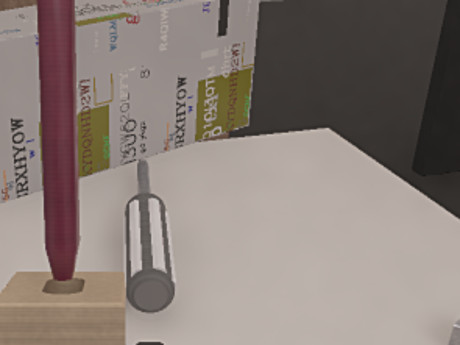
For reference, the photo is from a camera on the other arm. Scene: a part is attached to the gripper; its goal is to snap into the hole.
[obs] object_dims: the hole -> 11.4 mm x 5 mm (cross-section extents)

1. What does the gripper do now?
It's lined up and straight, so slide it straight in.
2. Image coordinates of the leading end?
(63, 276)
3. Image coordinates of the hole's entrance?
(64, 285)
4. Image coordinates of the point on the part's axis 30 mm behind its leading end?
(56, 17)
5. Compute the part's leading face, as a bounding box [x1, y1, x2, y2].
[53, 272, 73, 280]
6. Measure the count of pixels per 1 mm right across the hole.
8.0
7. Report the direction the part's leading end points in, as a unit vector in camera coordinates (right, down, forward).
[0.00, 0.96, 0.29]
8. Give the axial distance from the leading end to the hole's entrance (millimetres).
1.2 mm
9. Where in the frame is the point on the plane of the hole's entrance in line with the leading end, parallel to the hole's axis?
(64, 285)
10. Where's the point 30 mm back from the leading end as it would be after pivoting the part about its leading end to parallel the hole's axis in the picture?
(56, 17)
